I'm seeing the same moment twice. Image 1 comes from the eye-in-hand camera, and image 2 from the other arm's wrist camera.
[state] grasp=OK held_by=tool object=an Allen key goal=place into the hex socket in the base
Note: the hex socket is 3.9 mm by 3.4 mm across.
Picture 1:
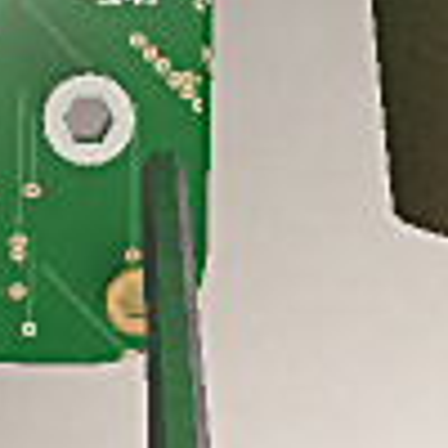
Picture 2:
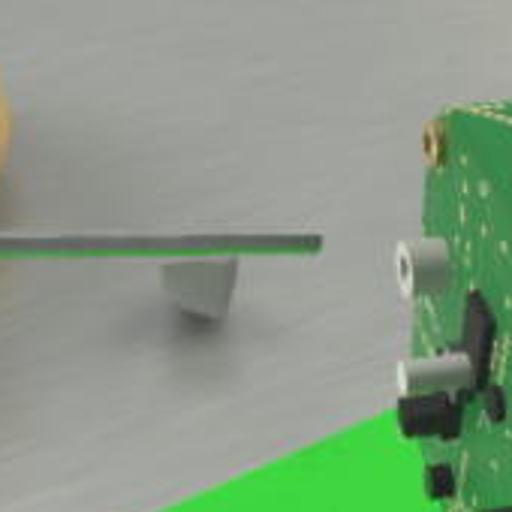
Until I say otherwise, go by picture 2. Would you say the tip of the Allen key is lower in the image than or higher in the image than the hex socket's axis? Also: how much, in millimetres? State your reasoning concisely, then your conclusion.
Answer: Tip at (319, 240), hex socket at (404, 269)
Gap along the axis ≈ 9.2 mm
Pushed straight in, it lands at (394, 232)
Its miss has a component of 38.3 px up in the image
Scale that way ≈ 8.49 px/mm
Offset = 38.3 / 8.49 = 4.5 mm
=> Higher, 4.5 mm

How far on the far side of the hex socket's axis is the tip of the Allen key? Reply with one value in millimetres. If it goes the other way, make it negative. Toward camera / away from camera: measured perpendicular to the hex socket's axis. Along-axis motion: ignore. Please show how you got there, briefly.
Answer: Tip at (319, 240), hex socket at (404, 269)
Gap along the axis ≈ 9.2 mm
Pushed straight in, it lands at (394, 232)
Its miss has a component of 4.9 px farther from the camera
Scale that way ≈ 2.11 px/mm
Offset = 4.9 / 2.11 = 2.3 mm
=> 2.3

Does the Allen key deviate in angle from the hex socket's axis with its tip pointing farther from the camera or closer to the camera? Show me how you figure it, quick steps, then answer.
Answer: If it were straight, the Allen key would be seen about 79° from end-on
It's seen about 69° from end-on
Its rear end leans 79 - 69 = 10° closer to the camera, so its tip points farther from the camera
=> Farther

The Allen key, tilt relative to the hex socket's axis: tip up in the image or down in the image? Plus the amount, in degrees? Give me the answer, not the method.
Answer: Down, 5 degrees
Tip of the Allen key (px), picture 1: (163, 168)
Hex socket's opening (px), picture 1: (88, 119)
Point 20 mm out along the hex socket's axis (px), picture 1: (111, 158)
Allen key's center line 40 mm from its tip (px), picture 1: (177, 411)
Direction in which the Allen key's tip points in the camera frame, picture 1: [0.08, -0.22, 0.97]
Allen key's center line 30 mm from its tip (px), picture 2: (66, 243)
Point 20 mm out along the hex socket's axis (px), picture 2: (236, 289)
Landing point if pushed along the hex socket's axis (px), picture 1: (149, 150)

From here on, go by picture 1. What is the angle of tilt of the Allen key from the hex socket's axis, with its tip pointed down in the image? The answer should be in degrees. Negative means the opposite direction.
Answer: -10

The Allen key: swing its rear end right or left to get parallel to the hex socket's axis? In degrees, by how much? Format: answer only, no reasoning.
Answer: Right, 5 degrees

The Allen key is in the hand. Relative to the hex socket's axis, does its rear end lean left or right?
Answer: Left
